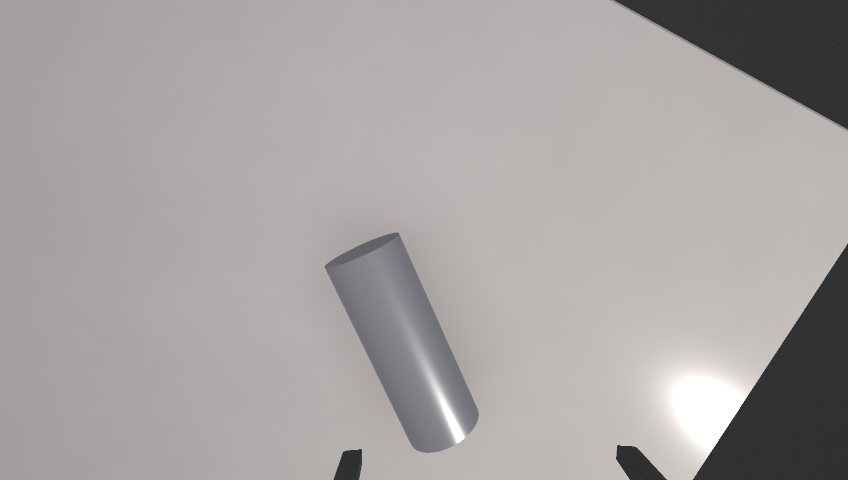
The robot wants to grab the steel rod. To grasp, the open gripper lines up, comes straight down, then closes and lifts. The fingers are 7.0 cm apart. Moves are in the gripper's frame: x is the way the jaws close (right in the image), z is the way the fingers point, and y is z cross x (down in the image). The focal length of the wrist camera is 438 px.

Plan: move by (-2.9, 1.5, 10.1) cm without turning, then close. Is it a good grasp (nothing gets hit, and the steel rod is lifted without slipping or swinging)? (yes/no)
no
